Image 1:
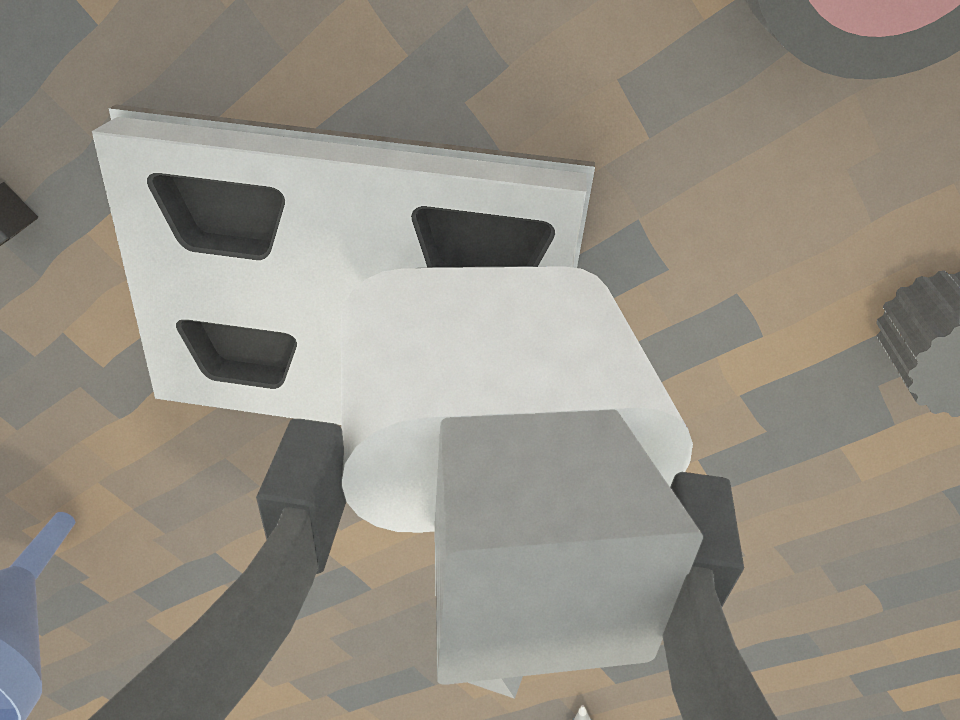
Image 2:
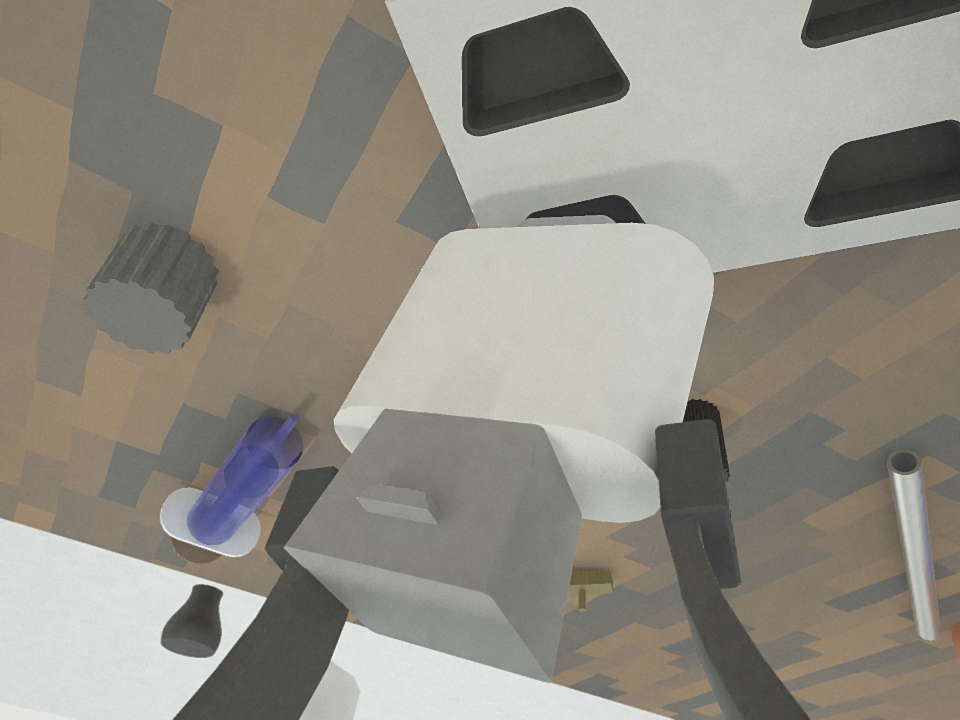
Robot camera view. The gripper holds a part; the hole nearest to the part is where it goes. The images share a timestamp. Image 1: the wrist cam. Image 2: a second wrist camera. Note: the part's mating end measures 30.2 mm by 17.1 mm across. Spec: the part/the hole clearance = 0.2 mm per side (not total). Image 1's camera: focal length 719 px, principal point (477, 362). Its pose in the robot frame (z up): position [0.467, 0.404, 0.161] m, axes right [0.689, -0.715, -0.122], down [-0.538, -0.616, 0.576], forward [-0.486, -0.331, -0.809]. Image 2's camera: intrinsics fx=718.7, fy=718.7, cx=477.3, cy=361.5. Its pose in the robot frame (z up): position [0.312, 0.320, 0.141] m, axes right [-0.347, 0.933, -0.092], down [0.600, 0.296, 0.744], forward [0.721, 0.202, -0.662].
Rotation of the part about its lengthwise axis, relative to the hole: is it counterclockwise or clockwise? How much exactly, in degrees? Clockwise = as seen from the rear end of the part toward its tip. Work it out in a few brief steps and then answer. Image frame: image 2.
Across its tip, its midline runs from (511, 249) to (642, 246)
Matched to the hole, that would run from (511, 249) to (642, 247)
So it's rolled about 0°
Final answer: 0°
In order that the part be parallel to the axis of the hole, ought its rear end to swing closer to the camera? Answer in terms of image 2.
yes
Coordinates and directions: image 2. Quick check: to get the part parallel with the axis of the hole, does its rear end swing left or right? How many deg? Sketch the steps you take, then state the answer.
Tip at (574, 248)
50 mm back along its center line: (490, 448)
If it were straight, that would be at (573, 450)
The difference has a component of 83.9 px left
At about 6.2 px/mm, that's 83.9 / 6.2 = 13.5 mm
Its rear end leans asin(13.5 / 50) = 16° that way, so its tip points right
Final answer: 16° right
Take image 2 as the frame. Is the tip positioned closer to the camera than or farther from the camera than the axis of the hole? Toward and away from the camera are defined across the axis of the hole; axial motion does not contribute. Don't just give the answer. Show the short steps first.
Image 2: tip at (574, 248), hole at (582, 238)
Image 1: tip at (474, 299), hole at (480, 252)
Let g be the gap along the axis, d the offset away from image 2's camera, and s the offset to the right in image 2
s ≈ -1.7 mm
In image 2 it looks 2.0 mm out along the axis: 0.62 g + 0.78 d + 0.01 s = 2.0
In image 1 it looks 10.2 mm out along the axis: 0.46 g - 0.88 d - 0.07 s = 10.2
Solving: g = 10.7 mm, d = -5.9 mm
Final answer: closer
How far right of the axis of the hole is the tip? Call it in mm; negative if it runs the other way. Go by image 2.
-1.7
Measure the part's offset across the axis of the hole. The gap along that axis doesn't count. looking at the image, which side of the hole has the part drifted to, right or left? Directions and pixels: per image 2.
left
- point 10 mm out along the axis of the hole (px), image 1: (474, 273)
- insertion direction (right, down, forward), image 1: [0.12, -0.58, 0.81]
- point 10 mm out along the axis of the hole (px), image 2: (582, 268)
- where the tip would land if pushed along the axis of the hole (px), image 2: (574, 216)
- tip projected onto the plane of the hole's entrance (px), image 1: (479, 276)
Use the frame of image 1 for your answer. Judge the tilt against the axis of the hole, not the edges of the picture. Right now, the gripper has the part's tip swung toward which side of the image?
Left
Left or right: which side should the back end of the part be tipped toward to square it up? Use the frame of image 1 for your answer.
Left
